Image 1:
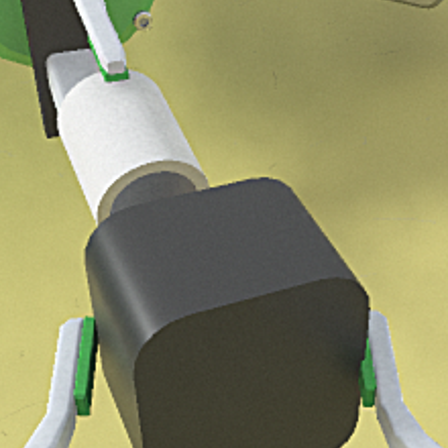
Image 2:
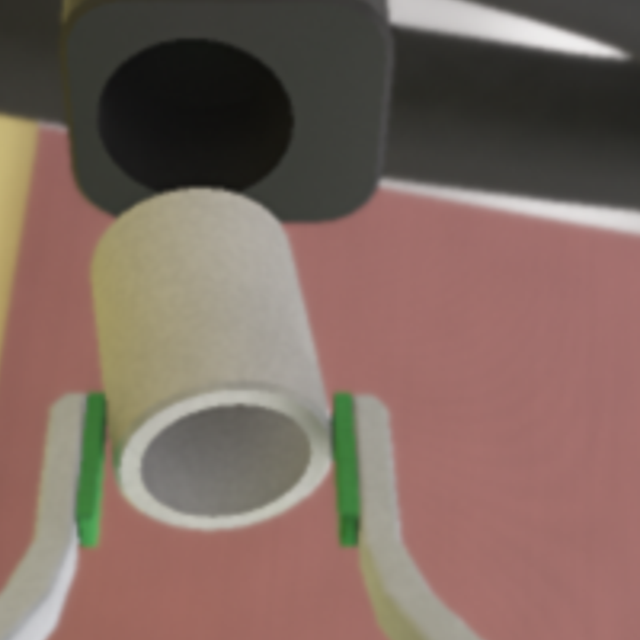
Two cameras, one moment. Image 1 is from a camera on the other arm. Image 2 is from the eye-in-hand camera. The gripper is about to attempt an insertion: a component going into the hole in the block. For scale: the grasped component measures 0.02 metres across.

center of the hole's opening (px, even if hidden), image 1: (194, 308)
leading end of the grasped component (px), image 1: (154, 207)
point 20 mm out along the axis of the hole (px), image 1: (154, 231)
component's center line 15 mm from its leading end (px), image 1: (128, 151)
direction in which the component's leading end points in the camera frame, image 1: [0.39, 0.74, -0.55]
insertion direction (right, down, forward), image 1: [0.39, 0.64, -0.66]
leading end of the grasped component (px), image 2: (191, 268)
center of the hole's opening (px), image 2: (195, 123)
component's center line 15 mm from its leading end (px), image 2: (210, 375)
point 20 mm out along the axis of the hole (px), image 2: (192, 241)
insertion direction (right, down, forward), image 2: [-0.02, -0.76, 0.65]
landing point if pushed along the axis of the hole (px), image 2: (196, 108)
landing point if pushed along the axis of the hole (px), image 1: (207, 304)
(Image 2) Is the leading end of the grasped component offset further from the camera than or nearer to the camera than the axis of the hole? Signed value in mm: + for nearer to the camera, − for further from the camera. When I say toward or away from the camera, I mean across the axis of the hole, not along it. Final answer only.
+2.0
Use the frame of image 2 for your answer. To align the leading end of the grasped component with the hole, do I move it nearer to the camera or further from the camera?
further
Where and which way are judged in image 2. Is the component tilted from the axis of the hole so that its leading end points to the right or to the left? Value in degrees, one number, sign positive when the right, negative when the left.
-7.9
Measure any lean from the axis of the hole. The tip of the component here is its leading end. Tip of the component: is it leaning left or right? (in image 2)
Left.
